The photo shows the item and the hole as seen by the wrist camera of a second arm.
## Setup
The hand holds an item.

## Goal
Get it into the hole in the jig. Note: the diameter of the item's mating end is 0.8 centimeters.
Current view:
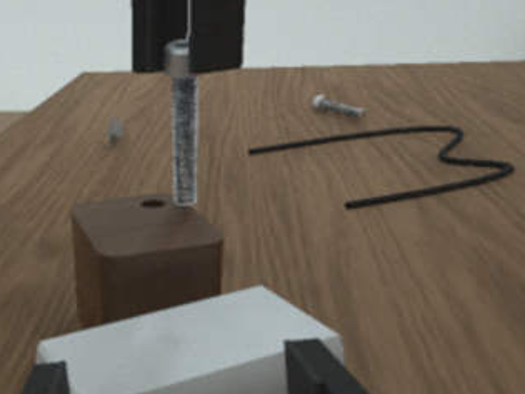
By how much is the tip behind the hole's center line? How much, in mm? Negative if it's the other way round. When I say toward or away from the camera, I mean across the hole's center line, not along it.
-1.4
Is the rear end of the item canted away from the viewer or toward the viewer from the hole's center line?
Toward
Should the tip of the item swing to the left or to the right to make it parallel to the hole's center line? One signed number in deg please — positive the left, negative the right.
1
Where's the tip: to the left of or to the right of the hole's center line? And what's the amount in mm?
Right, 11.0 mm
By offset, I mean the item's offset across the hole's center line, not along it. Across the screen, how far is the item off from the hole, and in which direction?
11.0 mm to the right
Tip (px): [185, 201]
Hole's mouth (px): [153, 203]
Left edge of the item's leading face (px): [173, 201]
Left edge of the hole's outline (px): [140, 204]
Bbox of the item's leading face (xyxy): [173, 195, 196, 206]
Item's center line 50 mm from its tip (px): [184, 55]
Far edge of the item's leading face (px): [184, 195]
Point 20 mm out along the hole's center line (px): [152, 147]
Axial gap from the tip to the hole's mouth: 1.3 mm
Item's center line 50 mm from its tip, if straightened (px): [186, 48]
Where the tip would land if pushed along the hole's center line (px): [185, 204]
